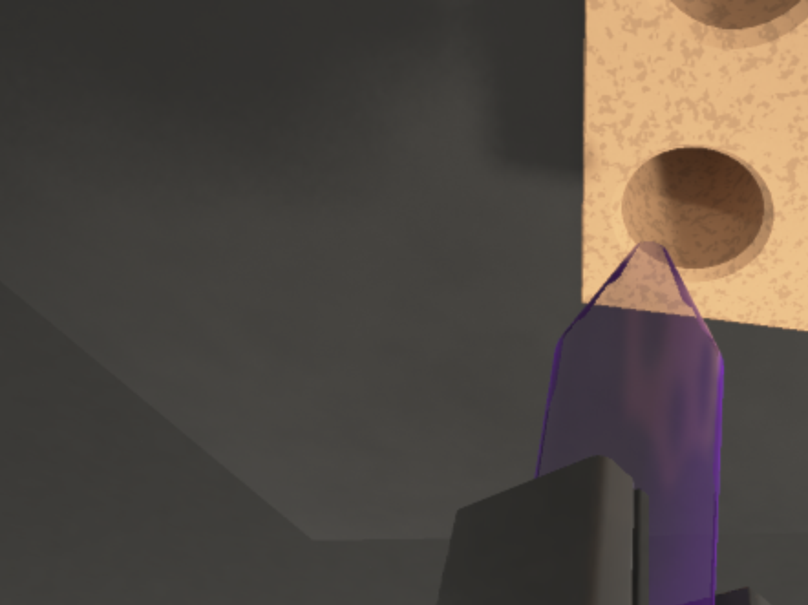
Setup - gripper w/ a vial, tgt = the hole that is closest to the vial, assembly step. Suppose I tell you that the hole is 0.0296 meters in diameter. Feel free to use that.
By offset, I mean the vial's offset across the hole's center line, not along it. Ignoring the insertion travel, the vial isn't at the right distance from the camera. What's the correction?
Move it farther from the camera.

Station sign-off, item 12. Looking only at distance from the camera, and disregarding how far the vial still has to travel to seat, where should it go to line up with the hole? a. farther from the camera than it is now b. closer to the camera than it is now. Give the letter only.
a

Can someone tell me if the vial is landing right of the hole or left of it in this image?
It's landing left of it.

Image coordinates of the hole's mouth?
(691, 219)

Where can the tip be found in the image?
(649, 256)

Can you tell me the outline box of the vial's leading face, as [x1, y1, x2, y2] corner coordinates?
[630, 241, 668, 271]

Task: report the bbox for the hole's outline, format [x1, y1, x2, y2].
[620, 153, 763, 275]

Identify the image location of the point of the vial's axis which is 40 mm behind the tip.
(630, 445)

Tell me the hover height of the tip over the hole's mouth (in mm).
25 mm

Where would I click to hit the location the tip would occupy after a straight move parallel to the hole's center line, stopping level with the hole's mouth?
(660, 165)
